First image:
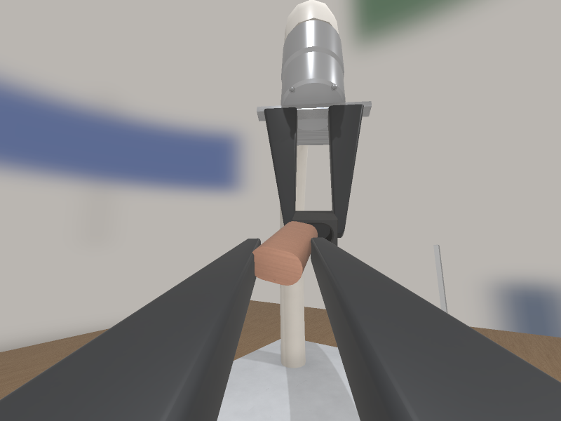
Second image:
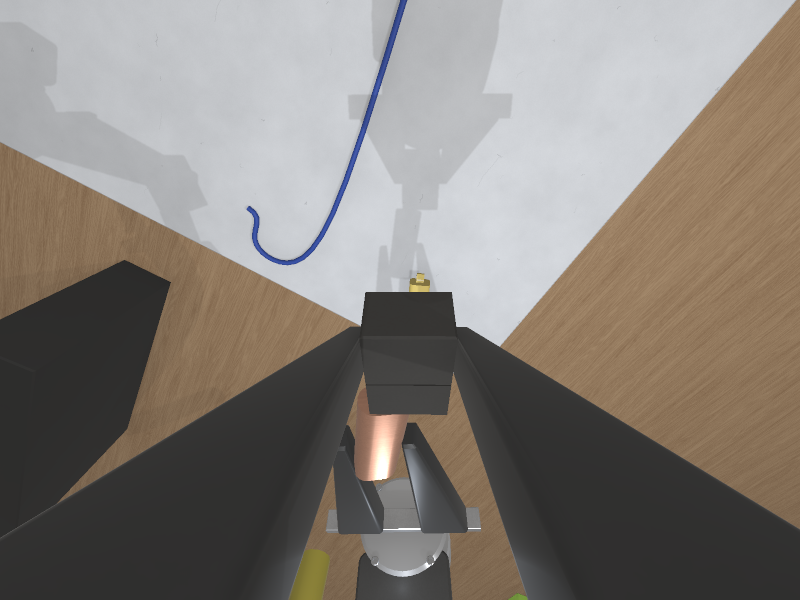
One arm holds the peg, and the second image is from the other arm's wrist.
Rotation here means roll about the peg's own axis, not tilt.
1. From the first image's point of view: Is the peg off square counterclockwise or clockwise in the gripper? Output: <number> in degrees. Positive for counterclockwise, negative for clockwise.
-11

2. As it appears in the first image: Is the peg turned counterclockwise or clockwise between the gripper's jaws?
Clockwise

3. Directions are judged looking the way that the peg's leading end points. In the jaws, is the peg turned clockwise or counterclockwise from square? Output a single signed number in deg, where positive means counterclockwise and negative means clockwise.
-11
